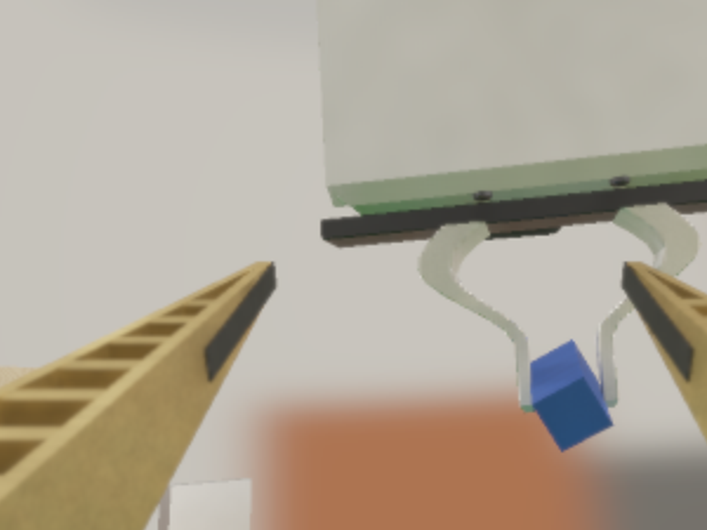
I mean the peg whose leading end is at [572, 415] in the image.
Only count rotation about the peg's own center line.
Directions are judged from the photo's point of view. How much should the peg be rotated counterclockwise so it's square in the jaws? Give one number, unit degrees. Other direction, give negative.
-26
